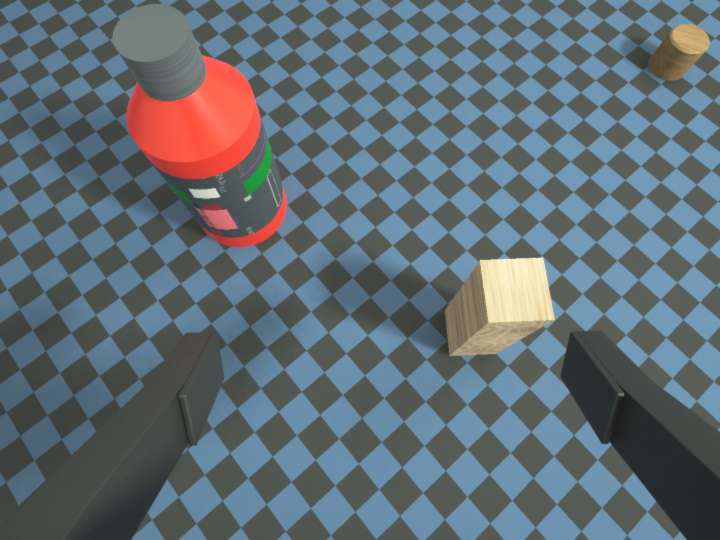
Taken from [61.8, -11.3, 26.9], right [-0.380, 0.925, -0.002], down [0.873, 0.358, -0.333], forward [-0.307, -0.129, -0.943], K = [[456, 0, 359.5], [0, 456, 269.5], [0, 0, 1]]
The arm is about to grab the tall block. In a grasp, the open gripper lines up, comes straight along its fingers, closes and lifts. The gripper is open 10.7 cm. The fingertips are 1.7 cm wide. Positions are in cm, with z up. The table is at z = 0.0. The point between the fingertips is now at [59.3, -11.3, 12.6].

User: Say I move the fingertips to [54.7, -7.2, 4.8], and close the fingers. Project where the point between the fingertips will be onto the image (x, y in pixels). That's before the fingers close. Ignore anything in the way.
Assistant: [494, 323]

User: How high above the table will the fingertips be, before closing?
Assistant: 4.8 cm

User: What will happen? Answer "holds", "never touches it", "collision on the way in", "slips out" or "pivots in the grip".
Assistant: holds

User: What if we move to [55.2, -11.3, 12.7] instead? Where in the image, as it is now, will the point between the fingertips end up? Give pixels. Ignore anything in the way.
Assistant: [436, 240]

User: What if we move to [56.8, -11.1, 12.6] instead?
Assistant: [425, 284]

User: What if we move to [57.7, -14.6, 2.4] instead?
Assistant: [333, 332]

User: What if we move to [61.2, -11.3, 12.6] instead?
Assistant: [370, 414]

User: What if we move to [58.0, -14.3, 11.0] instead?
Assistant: [325, 295]

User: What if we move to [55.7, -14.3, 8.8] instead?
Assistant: [351, 261]

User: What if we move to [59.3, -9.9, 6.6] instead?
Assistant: [412, 388]

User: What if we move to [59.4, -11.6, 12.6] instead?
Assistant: [380, 354]
